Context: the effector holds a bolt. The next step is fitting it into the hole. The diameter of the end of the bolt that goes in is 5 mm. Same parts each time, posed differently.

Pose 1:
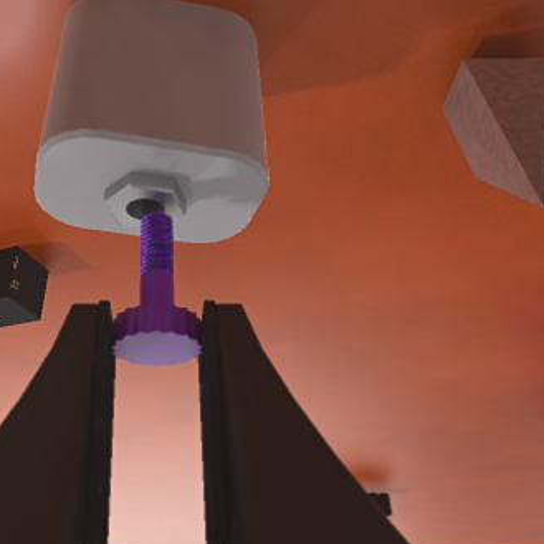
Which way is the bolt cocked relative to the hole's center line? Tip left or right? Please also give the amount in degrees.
2° left
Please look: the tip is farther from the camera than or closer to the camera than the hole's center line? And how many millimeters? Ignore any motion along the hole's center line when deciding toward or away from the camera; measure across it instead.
0 mm
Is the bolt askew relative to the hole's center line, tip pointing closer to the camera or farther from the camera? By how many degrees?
0°
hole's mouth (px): [145, 209]
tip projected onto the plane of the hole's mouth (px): [157, 210]
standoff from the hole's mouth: 2 mm

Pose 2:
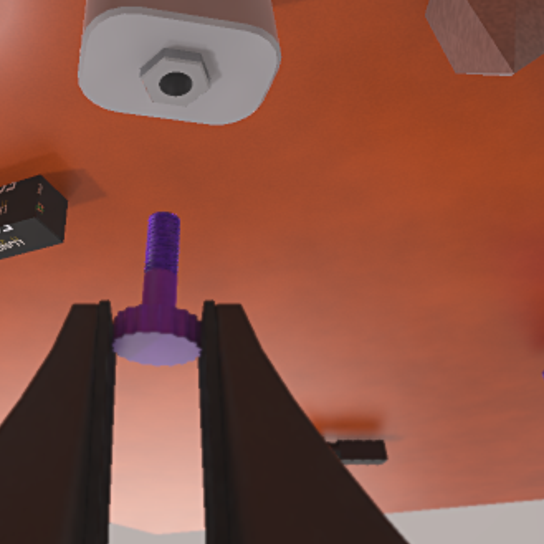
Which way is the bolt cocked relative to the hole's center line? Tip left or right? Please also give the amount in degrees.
4° right
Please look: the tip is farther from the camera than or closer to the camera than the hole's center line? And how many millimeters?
1 mm farther
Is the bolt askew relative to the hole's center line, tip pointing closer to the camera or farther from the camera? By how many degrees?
1° closer
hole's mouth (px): [175, 84]
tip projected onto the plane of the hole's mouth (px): [163, 88]
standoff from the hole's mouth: 28 mm

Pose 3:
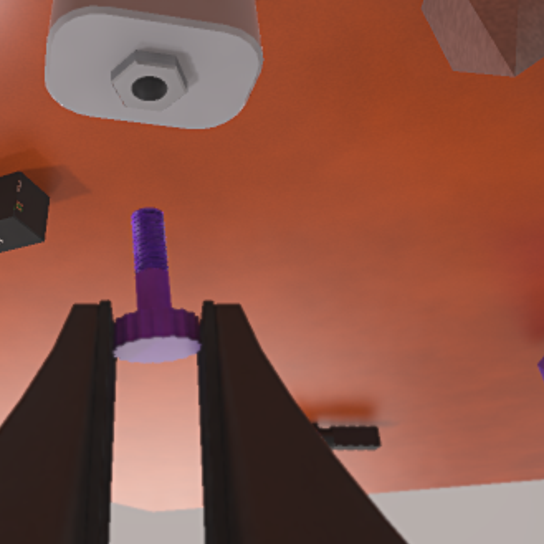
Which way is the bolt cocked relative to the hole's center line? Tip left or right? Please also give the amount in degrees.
4° left
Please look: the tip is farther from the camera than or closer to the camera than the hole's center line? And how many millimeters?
4 mm farther
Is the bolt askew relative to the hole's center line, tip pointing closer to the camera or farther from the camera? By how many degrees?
4° closer
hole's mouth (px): [149, 88]
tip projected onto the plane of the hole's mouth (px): [148, 105]
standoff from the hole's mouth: 22 mm
